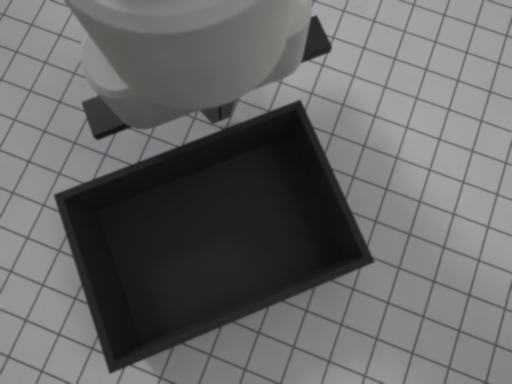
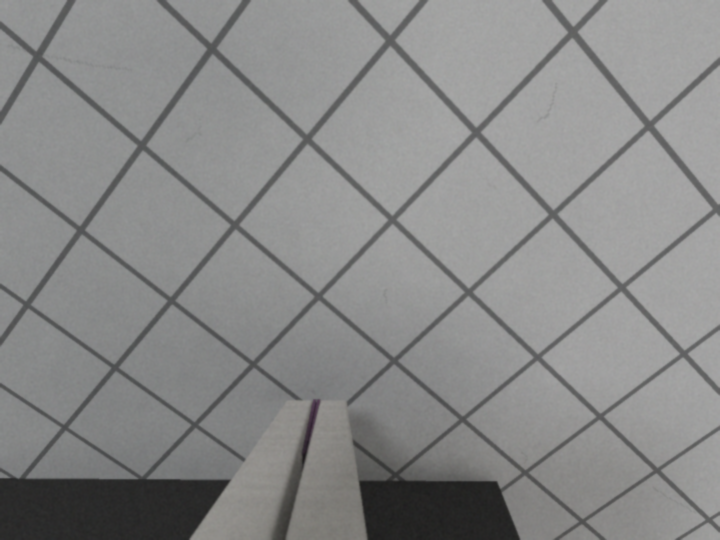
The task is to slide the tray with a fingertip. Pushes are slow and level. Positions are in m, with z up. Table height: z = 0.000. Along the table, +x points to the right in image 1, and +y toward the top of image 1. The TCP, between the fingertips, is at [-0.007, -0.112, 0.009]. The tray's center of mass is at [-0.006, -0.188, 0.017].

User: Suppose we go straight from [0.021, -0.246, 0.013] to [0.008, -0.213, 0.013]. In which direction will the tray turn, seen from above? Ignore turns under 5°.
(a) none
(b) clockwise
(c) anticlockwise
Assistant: a
